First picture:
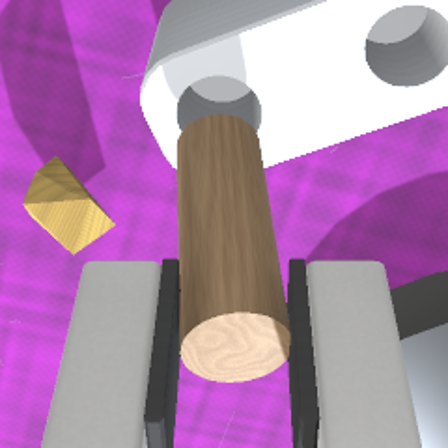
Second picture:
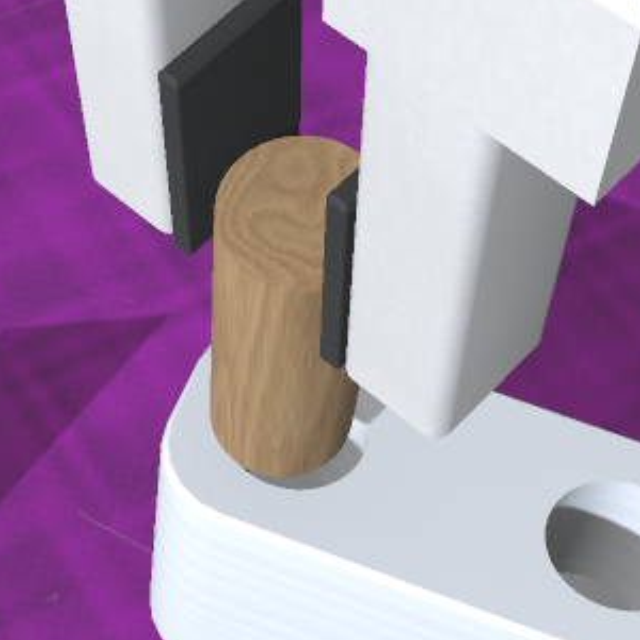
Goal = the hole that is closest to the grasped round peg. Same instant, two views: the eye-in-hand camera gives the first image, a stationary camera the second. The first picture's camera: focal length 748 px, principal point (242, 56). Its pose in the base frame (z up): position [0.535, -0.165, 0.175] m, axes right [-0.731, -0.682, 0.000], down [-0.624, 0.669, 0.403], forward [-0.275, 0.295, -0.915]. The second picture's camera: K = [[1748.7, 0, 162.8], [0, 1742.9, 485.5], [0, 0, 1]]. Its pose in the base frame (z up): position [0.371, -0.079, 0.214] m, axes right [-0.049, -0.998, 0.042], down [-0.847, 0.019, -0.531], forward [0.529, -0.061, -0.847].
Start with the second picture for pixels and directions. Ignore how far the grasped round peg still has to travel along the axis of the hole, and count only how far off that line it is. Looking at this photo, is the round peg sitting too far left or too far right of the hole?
It's sitting too far left.
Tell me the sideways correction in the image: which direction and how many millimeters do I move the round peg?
Right, 2.0 mm
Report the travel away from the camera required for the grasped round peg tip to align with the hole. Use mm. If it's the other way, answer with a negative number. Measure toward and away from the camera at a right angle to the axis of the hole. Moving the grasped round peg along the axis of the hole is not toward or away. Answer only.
2.9
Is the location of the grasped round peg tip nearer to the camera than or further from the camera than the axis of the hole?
Nearer
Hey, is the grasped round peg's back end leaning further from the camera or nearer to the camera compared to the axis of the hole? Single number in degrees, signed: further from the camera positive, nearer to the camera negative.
-11
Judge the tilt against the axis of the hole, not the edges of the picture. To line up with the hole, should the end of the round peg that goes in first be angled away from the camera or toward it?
toward
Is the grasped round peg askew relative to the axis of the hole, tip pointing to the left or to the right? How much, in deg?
Right, 1°
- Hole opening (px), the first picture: (219, 114)
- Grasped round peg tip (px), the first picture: (218, 147)
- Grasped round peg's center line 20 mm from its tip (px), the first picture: (225, 221)
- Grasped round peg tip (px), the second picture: (281, 411)
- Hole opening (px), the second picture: (295, 427)
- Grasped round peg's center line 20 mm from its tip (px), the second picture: (289, 335)
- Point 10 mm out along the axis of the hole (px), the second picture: (304, 380)
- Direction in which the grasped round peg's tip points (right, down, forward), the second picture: [0.02, 0.37, 0.93]
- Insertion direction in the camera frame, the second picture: [-0.04, 0.53, 0.85]
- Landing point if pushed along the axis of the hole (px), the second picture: (275, 444)
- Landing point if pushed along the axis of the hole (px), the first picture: (219, 129)
